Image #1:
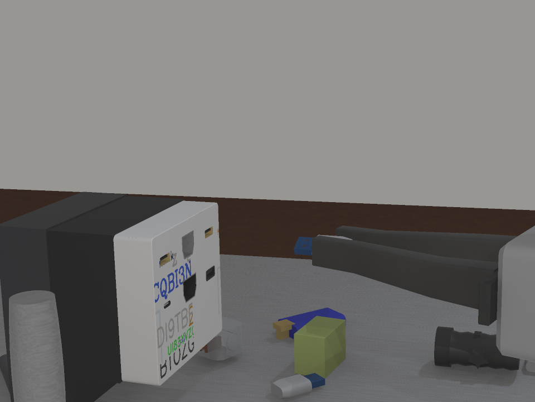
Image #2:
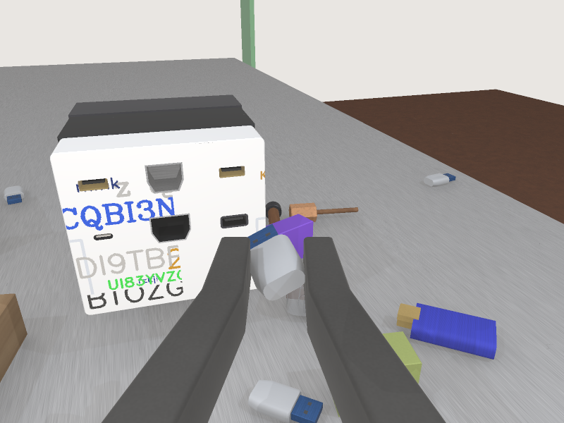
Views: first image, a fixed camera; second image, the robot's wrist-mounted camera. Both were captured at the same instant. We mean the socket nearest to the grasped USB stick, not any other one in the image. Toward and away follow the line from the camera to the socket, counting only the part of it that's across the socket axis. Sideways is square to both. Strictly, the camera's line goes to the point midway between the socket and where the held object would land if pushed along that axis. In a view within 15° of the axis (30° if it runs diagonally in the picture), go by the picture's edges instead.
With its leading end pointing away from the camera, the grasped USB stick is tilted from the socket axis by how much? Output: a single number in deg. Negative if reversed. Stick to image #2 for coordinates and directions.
0
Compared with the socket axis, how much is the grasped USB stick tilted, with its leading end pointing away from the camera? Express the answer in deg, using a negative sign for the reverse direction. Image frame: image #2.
0
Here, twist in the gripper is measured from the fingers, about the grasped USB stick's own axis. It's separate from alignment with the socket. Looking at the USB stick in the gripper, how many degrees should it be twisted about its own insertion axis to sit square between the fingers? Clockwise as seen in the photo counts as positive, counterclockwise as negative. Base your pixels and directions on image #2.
24°
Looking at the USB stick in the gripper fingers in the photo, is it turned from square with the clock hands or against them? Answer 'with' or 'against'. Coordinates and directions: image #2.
against
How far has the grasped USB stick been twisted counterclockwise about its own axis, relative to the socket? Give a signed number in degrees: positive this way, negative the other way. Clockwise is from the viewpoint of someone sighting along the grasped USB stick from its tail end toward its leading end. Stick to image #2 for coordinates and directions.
+24
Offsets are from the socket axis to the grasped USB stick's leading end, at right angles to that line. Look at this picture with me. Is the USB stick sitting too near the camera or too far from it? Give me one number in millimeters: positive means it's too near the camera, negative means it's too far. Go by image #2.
-4.8 mm
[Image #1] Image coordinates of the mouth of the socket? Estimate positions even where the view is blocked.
(208, 232)
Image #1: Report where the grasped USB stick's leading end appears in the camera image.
(296, 245)
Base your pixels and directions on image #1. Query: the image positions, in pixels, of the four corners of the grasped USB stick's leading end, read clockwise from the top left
(298, 236), (299, 242), (294, 254), (293, 248)
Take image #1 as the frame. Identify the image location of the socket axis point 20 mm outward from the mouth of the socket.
(238, 234)
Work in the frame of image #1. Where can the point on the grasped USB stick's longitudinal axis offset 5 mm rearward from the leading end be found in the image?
(304, 245)
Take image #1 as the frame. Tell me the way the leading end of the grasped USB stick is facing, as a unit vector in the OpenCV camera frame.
[-0.94, -0.05, 0.34]
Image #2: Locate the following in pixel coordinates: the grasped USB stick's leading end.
(260, 235)
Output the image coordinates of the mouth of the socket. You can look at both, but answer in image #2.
(232, 171)
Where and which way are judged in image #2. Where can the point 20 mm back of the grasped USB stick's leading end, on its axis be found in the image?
(273, 262)
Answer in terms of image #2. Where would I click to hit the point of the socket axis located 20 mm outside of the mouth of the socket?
(239, 187)
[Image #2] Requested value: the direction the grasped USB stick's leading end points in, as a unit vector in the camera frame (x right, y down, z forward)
[-0.26, -0.41, 0.88]
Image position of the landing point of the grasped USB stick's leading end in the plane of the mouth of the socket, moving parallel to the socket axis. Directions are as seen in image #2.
(234, 180)
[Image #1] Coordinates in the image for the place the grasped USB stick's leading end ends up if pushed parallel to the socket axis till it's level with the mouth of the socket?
(209, 239)
